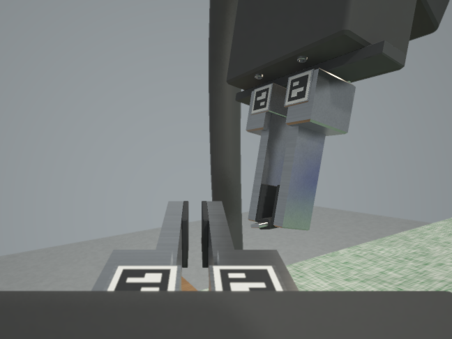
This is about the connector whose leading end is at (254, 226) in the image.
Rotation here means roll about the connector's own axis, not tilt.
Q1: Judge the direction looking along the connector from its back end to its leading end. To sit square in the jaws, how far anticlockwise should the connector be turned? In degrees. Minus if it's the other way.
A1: 11
